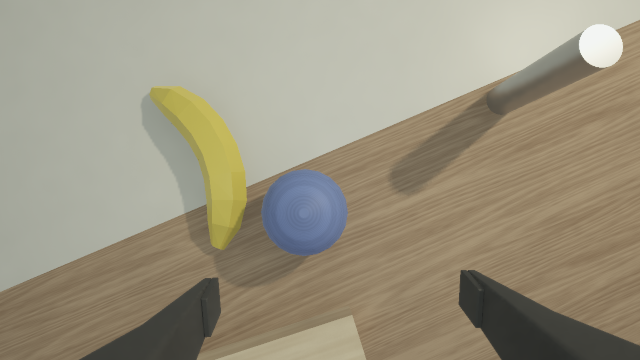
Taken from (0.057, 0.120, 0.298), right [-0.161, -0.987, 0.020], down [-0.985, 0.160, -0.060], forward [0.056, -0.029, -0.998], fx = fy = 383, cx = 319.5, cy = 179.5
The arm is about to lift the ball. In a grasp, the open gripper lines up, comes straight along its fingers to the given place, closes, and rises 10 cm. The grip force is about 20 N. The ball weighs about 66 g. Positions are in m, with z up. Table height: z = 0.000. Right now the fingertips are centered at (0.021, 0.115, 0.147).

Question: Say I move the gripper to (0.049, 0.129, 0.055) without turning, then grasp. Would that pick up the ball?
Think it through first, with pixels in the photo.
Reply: Open fingertips: (226, 219) and (373, 215)
Their height above the table: 0.055 m
Way in: clear.
The fingers overlap it by 0.005 m from their tips.
They meet a corner or a slope.
That's too steep for friction to hold.
Answer: No.

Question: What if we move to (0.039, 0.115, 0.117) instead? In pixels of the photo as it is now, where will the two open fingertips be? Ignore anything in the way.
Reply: (229, 241) and (428, 235)

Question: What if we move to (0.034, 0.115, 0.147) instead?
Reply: (215, 263) and (453, 256)

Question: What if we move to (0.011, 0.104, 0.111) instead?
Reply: (263, 295) and (456, 289)
